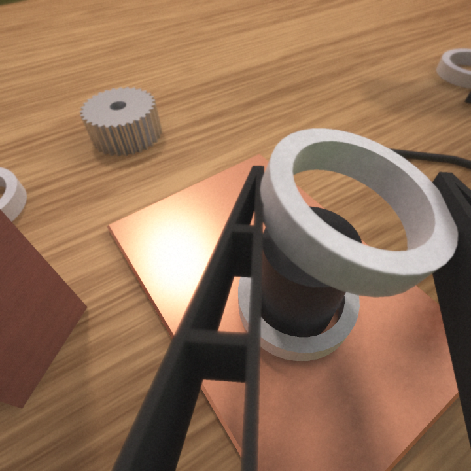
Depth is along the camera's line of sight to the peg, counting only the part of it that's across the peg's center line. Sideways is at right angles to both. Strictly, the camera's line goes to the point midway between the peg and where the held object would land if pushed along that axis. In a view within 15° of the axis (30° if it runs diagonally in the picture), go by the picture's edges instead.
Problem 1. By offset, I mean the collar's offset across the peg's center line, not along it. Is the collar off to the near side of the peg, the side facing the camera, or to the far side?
near
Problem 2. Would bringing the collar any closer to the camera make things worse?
Yes
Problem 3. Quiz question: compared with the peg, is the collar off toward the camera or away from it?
Toward it
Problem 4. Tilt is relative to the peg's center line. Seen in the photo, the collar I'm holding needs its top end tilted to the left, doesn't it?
Yes
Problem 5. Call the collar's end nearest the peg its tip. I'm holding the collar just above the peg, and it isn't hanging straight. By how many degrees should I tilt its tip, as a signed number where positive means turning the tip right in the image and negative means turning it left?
13°
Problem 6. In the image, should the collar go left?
Yes
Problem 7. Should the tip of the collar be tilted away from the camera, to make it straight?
Yes
